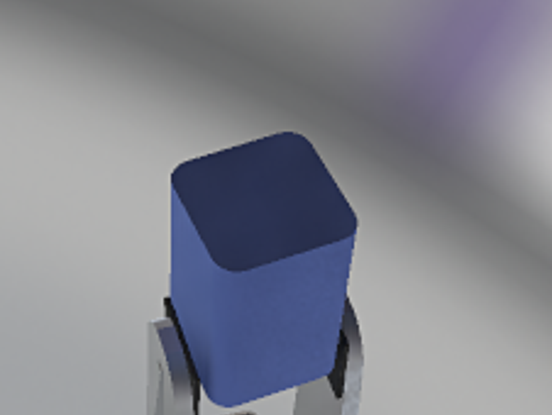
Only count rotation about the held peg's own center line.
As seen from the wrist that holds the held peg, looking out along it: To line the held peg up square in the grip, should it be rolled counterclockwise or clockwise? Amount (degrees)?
6° counterclockwise
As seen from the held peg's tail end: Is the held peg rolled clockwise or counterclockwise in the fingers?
Clockwise
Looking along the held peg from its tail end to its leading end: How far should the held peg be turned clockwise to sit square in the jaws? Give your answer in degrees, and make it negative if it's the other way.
-6
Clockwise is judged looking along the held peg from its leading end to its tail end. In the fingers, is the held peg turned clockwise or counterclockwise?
Counterclockwise
